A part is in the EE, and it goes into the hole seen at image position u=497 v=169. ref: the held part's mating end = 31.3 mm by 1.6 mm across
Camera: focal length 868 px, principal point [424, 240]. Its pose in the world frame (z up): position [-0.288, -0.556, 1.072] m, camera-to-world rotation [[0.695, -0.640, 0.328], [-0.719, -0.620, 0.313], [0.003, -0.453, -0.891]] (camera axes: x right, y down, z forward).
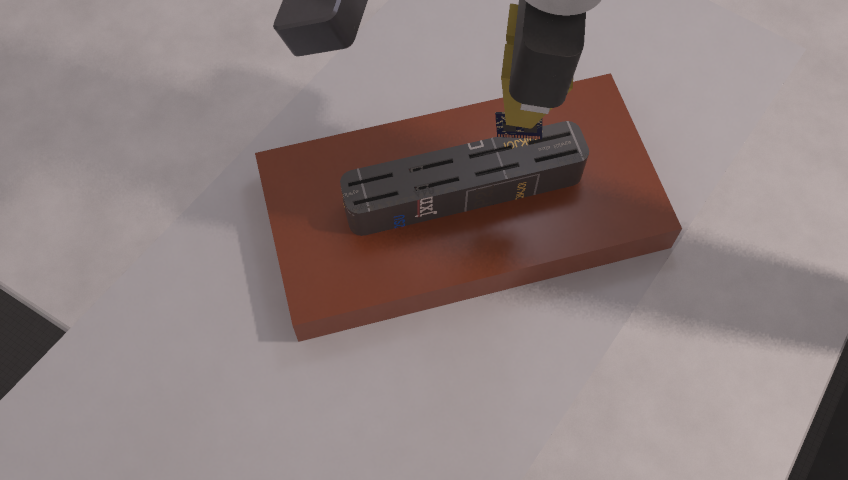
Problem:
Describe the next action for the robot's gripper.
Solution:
Tilt the part's rear end 6.6 degrees to the right and 3.5 degrees further from the camera, pivoting on its leading end. Roll it 23.2 degrees anticlockwise, as seen from its rear end. Move the part 12.0 mm to the left and 6.8 mm nearer to the camera. Then slide it straight in.
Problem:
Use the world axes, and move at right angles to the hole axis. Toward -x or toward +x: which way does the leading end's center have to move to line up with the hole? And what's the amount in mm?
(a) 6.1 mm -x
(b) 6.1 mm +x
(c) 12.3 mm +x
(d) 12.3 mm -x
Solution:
d
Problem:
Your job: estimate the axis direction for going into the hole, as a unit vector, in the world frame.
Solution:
[0.00, 0.00, -1.00]
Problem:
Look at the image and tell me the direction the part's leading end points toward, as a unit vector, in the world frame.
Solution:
[0.11, -0.06, -0.99]
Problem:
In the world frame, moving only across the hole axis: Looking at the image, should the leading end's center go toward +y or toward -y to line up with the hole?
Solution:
+y
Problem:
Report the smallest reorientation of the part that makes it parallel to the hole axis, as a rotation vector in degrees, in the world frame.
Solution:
[4, 7, 0]
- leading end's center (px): [519, 137]
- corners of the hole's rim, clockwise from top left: [475, 172], [517, 162], [519, 166], [476, 176]
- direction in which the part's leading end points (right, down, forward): [0.12, 0.42, 0.90]
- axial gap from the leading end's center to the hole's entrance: 35.3 mm
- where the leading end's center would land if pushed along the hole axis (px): [514, 164]
